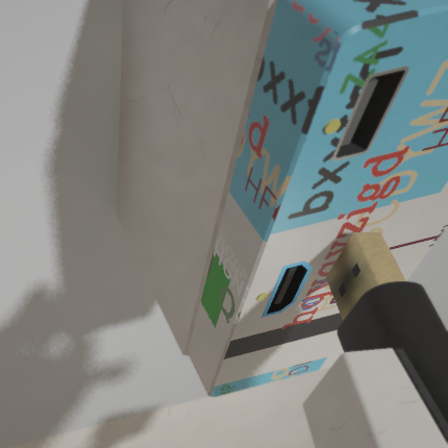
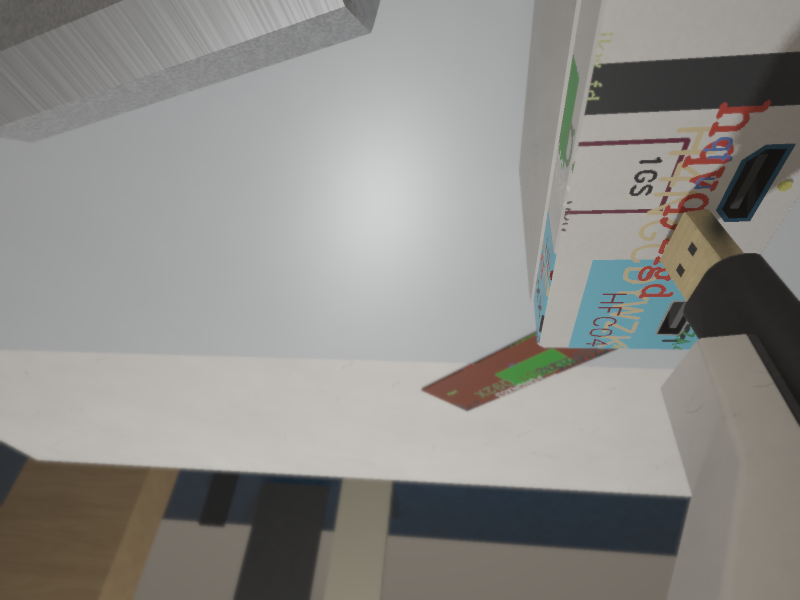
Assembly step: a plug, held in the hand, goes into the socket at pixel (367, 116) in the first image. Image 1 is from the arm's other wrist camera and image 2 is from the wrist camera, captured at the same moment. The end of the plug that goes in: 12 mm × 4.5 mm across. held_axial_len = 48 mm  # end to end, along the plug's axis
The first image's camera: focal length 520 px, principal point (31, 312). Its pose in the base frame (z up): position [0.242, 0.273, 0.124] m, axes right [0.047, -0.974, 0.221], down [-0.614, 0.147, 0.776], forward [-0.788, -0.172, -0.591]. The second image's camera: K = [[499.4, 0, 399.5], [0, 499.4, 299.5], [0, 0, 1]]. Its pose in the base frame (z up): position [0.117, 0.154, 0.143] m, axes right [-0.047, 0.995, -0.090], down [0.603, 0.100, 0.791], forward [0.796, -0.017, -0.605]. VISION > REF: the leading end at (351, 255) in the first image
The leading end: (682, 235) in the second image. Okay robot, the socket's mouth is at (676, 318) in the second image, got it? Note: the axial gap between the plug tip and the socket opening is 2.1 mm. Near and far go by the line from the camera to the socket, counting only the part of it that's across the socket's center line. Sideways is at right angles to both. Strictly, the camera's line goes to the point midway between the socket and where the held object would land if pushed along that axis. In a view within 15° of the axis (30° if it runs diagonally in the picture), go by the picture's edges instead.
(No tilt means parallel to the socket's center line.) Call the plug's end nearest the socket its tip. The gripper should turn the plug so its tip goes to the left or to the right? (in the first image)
So the tip goes to the left.
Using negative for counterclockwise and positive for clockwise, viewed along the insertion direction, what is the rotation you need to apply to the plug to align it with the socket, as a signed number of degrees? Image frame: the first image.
-3°
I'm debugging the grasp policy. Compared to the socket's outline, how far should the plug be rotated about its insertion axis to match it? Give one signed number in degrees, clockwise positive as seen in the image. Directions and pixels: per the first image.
-3°
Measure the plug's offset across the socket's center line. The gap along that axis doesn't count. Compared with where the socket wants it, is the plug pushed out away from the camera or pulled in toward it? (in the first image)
Pushed out
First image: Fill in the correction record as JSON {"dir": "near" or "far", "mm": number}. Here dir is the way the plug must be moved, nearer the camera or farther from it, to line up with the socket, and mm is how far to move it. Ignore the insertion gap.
{"dir": "near", "mm": 26.0}
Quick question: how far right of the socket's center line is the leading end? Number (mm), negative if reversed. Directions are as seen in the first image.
-13.8
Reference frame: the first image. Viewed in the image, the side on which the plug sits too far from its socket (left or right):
Left
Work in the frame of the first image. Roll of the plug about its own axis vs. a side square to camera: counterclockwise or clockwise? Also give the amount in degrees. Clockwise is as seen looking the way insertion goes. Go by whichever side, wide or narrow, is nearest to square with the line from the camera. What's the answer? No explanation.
36° clockwise
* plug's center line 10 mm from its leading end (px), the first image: (372, 300)
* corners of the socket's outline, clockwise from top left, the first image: (370, 77), (406, 68), (366, 150), (334, 158)
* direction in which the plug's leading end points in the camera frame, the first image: [0.02, -0.81, 0.58]
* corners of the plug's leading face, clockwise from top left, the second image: (683, 211), (708, 207), (681, 256), (658, 260)
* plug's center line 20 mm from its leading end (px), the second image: (747, 324)
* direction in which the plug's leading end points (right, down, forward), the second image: [-0.15, -0.77, 0.62]
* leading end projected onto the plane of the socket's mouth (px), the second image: (679, 227)
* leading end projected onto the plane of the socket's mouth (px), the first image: (344, 247)
